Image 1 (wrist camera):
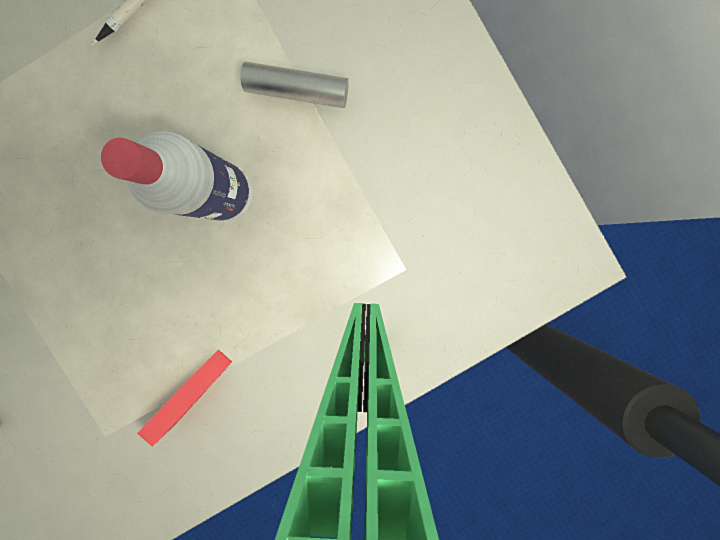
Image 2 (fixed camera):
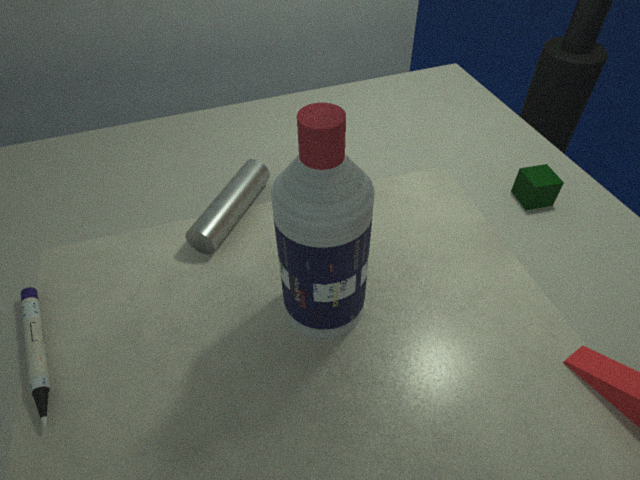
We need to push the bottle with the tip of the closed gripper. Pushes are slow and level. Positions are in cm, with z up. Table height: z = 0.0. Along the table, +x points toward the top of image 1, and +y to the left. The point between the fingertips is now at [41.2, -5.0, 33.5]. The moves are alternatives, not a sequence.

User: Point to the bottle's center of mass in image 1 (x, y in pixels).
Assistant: [195, 182]

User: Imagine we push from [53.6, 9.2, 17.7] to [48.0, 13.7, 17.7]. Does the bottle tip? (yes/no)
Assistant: yes

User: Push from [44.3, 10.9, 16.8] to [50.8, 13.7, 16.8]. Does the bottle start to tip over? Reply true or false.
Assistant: true
